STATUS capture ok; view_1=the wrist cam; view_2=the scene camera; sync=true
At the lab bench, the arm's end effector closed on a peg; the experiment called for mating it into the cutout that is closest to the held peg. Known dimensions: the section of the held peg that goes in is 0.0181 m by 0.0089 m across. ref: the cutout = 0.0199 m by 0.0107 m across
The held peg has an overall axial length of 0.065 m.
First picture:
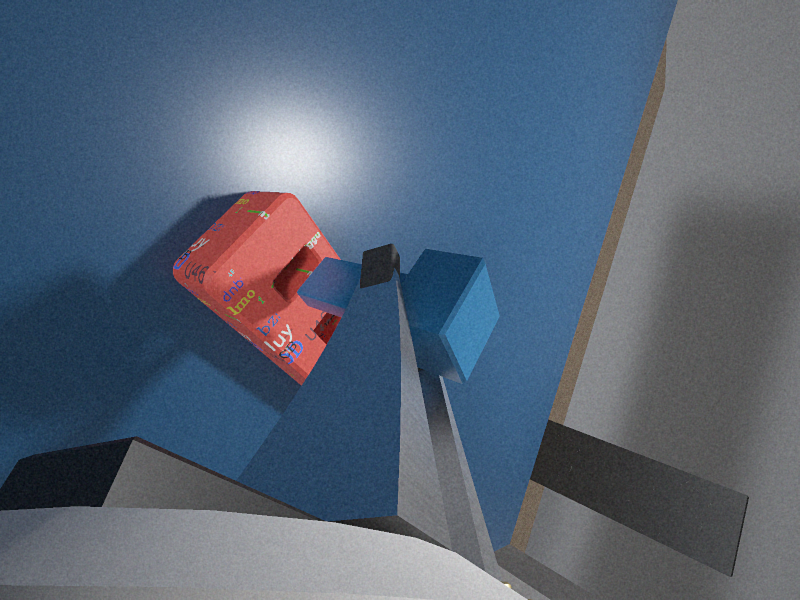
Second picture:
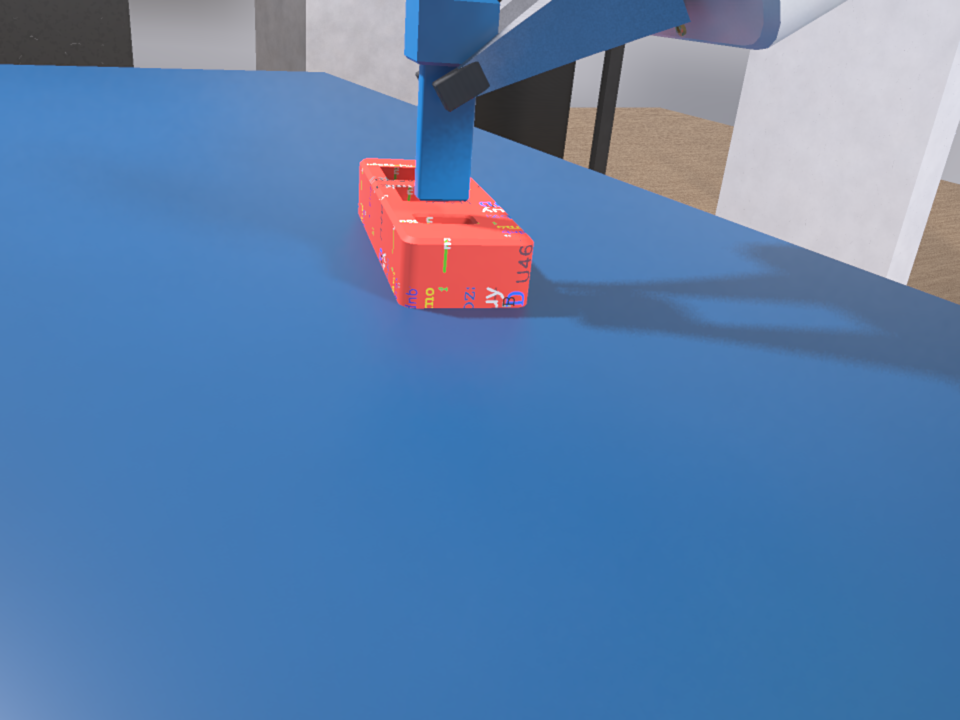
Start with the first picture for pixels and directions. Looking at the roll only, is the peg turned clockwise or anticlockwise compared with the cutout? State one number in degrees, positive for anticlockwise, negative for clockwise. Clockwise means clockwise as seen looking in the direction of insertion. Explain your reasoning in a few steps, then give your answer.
Across its tip, its midline runs from (302, 297) to (328, 265)
Matched to the cutout, that would run from (302, 297) to (328, 264)
So it's rolled about 1° clockwise
Final answer: -1
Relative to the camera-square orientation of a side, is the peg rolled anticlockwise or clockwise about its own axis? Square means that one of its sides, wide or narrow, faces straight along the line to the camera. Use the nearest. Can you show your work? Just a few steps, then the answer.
Across its tip, its midline runs from (302, 297) to (328, 265)
Square to the camera, that would run from (310, 302) to (321, 259)
So it's rolled about 30° clockwise
Final answer: Clockwise
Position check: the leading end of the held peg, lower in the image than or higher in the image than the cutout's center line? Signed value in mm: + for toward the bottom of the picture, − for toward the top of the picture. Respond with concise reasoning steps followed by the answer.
Tip at (316, 280), cutout at (298, 273)
Gap along the axis ≈ 5.9 mm
Pushed straight in, it lands at (305, 278)
Its miss has a component of 3.4 px toward the bottom of the picture
Scale that way ≈ 2.68 px/mm
Offset = 3.4 / 2.68 = 1.3 mm
Final answer: 1.3
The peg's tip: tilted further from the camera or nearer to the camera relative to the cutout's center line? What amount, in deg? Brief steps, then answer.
If it were straight, the peg would be seen about 41° from end-on
It's seen about 43° from end-on
Its back end leans 43 - 41 = 2° further from the camera, so its tip points nearer to the camera
Final answer: 2° nearer
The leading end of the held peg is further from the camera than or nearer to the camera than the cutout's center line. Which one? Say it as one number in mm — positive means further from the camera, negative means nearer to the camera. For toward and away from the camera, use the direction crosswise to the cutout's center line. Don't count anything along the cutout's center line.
3.8
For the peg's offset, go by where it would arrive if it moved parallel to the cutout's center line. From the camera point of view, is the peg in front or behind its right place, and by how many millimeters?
Behind, 3.8 mm
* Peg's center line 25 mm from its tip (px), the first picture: (366, 294)
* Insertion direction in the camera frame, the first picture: [-0.78, -0.20, 0.60]
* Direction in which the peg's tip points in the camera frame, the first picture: [-0.79, -0.21, 0.57]
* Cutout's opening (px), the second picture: (444, 218)
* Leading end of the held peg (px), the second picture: (441, 199)
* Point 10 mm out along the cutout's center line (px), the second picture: (447, 190)
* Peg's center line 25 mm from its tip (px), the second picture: (445, 125)
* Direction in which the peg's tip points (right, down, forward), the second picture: [-0.07, 0.91, 0.40]
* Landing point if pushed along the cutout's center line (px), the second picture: (440, 215)
